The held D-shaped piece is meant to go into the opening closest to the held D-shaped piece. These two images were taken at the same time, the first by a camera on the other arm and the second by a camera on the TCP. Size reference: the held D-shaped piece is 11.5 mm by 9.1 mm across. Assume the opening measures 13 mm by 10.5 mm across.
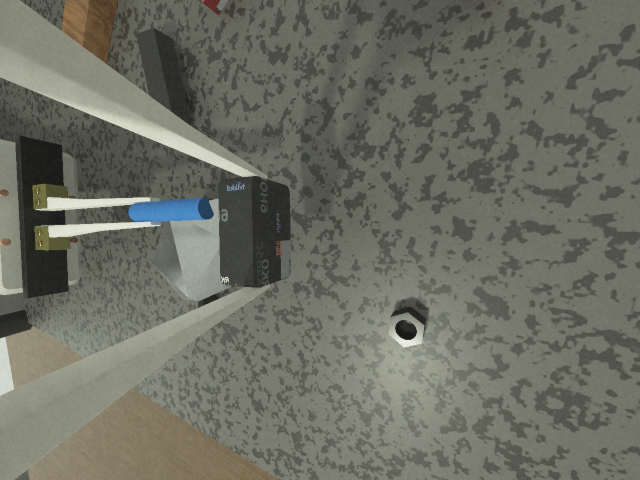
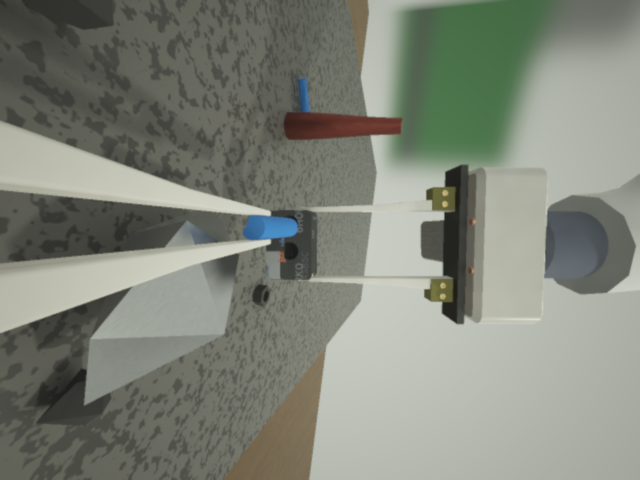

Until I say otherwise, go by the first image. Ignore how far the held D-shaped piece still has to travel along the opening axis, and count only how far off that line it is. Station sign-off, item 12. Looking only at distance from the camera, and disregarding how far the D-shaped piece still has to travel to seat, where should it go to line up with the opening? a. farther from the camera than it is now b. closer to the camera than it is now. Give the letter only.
a
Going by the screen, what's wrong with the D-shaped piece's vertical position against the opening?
It's low
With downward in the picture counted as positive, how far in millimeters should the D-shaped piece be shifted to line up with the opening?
-1.5 mm
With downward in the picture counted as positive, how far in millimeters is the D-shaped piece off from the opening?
+1.5 mm
